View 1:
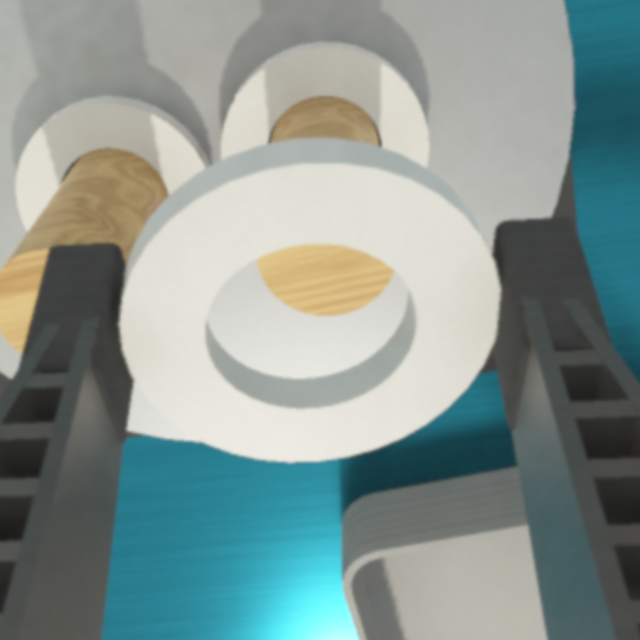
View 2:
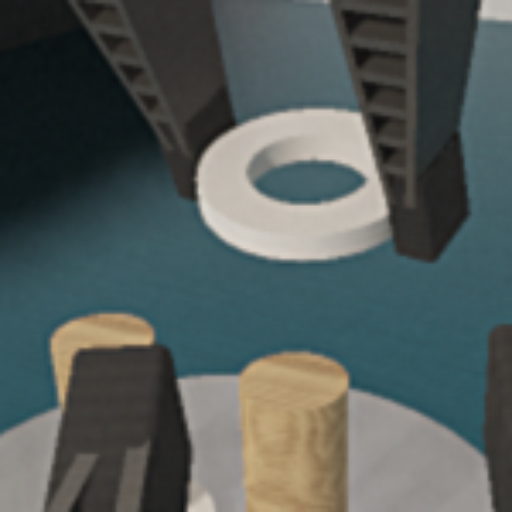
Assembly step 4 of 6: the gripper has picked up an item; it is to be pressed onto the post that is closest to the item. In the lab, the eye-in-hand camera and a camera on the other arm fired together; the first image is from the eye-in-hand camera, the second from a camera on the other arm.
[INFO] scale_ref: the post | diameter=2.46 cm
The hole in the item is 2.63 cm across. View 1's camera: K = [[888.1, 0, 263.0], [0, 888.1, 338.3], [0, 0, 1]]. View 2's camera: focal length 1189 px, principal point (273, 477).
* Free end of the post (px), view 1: (326, 254)
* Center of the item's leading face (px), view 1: (306, 302)
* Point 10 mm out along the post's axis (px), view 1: (327, 279)
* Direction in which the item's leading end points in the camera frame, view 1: [-0.05, -0.64, 0.77]
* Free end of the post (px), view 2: (293, 380)
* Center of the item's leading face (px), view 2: (310, 193)
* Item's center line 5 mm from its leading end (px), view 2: (309, 173)
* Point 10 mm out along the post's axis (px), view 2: (292, 341)
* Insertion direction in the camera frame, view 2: [0.03, 0.81, 0.59]
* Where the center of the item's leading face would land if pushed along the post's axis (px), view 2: (313, 355)
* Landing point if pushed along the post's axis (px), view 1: (308, 192)
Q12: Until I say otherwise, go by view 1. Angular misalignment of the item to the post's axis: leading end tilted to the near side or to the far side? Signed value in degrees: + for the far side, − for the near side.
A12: -10
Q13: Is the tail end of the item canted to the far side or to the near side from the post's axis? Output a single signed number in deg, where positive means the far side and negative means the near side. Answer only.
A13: 10
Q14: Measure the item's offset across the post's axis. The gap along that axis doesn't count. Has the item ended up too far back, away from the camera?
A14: No
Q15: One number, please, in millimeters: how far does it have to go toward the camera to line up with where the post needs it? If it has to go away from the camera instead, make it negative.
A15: -11.3 mm
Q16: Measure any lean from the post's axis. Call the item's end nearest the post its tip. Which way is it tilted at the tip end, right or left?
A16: left
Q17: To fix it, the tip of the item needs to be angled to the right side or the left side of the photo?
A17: It needs to be angled to the right side.
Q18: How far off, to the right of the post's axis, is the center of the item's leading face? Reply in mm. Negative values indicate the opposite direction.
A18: -3.0
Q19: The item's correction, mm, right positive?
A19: 3.0 mm
